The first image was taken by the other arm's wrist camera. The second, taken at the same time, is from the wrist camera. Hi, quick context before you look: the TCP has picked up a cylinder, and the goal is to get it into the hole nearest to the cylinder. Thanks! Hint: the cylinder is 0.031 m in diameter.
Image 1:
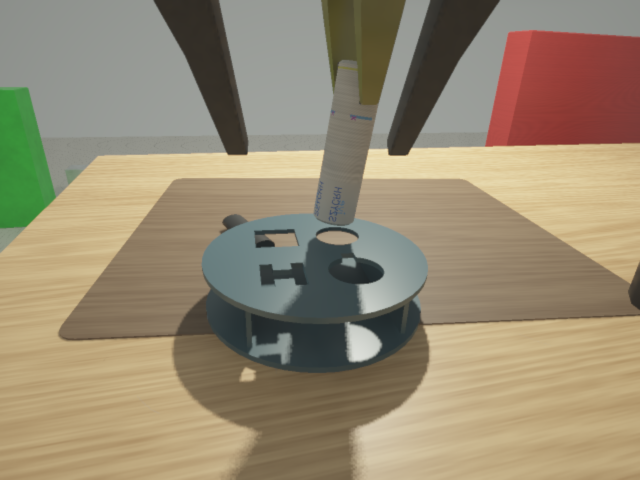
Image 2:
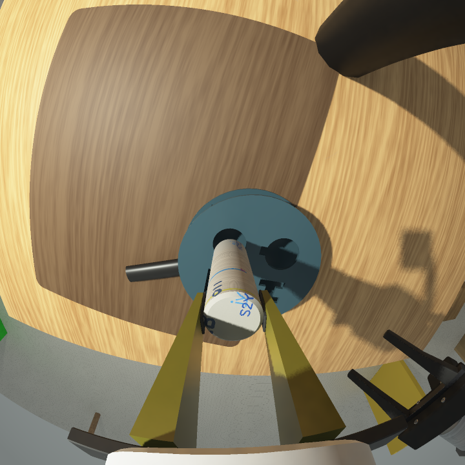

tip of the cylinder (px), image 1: (333, 219)
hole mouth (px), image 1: (337, 235)
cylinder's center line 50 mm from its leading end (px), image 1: (345, 153)
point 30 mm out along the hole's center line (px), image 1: (339, 198)
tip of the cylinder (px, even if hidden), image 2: (230, 254)
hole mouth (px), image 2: (229, 244)
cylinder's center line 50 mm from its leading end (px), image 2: (231, 275)
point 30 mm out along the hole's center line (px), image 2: (230, 258)
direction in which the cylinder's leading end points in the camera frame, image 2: [-0.03, -0.21, 0.98]
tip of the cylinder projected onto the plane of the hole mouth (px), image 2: (229, 248)
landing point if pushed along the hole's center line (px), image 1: (332, 236)
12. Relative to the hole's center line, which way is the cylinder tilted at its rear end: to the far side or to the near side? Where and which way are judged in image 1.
far side
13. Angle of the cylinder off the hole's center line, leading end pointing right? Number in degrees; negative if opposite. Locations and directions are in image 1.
-8
